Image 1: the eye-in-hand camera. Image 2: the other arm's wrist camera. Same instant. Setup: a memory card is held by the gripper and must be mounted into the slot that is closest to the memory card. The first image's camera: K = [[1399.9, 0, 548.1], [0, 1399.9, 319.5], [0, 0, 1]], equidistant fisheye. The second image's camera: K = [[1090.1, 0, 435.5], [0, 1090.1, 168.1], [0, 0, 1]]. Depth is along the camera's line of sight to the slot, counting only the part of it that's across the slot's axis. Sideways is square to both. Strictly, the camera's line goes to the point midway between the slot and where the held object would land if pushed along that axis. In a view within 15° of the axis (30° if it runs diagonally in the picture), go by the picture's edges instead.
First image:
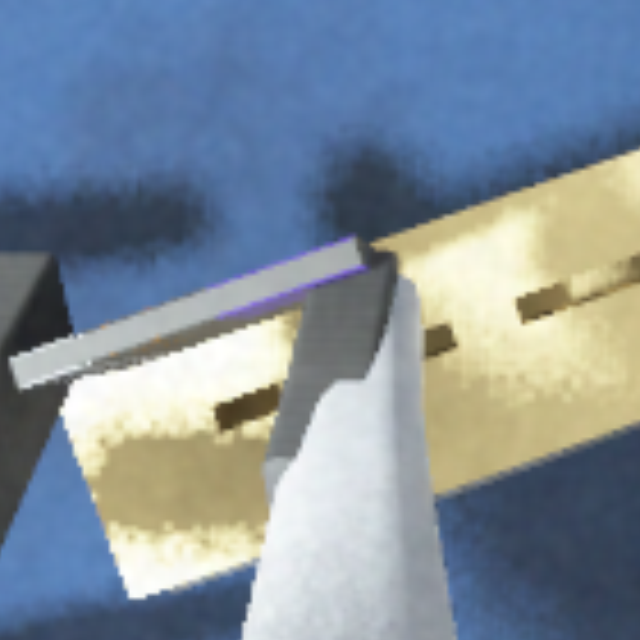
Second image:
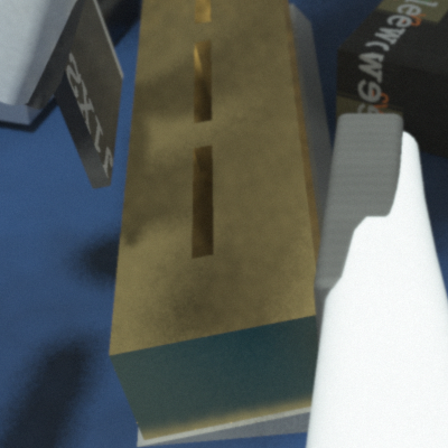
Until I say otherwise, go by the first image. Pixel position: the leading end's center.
x=255, y=312

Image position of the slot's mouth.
x=333, y=377

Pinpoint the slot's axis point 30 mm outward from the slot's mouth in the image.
x=308, y=401

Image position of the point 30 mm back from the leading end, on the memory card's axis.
x=187, y=313

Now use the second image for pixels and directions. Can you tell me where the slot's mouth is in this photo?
x=202, y=198

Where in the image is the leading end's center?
x=109, y=129

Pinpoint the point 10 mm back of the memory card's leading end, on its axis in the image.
x=83, y=62

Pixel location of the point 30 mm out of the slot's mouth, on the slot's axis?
x=144, y=4

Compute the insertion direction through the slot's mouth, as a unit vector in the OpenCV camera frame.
[0.10, 0.79, 0.60]

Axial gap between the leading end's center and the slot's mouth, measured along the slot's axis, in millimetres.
16 mm

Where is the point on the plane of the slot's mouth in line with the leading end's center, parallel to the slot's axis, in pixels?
x=142, y=224

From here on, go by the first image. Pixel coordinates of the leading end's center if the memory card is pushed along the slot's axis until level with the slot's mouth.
x=274, y=309

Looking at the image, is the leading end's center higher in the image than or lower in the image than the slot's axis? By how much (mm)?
higher, 7 mm

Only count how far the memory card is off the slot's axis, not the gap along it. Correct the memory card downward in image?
Yes

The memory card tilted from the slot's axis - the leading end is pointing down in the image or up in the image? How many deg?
down, 1°

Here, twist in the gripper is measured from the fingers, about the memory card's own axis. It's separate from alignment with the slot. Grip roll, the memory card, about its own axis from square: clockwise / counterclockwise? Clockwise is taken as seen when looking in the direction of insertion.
counterclockwise

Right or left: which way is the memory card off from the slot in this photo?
It's off to the left.

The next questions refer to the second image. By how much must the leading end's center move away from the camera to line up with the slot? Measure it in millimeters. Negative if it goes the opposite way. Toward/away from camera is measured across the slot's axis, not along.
+2

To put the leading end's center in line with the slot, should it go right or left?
right

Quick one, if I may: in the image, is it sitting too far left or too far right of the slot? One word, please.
left
